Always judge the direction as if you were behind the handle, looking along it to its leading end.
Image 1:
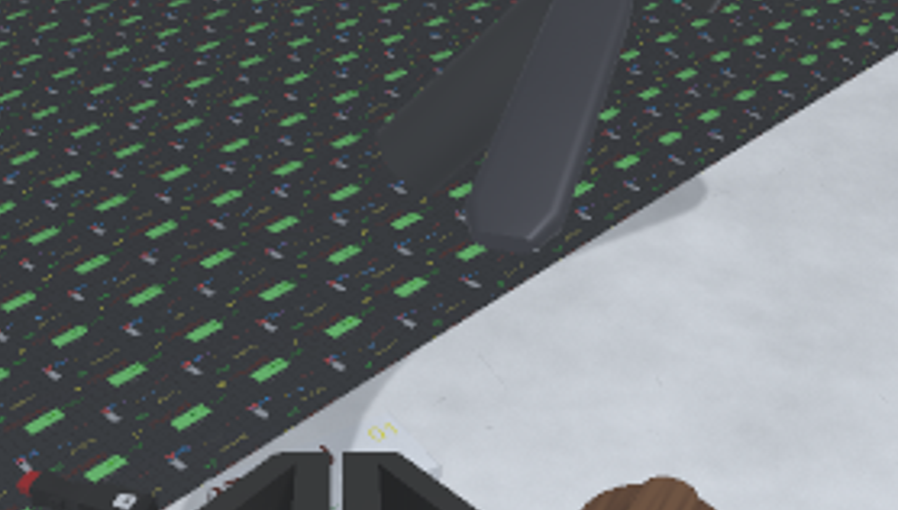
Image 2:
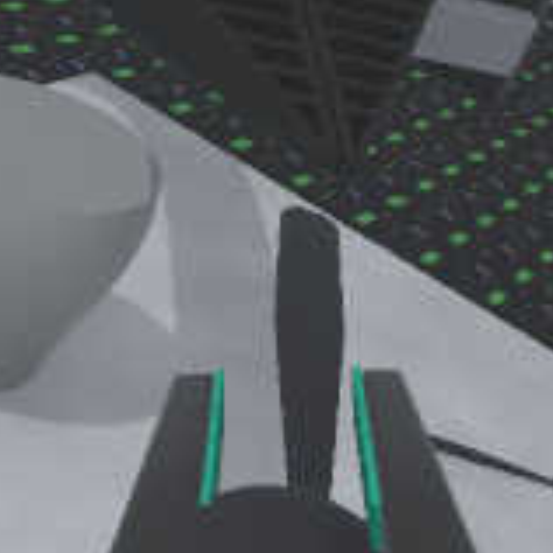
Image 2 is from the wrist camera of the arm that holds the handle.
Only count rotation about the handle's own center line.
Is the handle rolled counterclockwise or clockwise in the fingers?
Clockwise
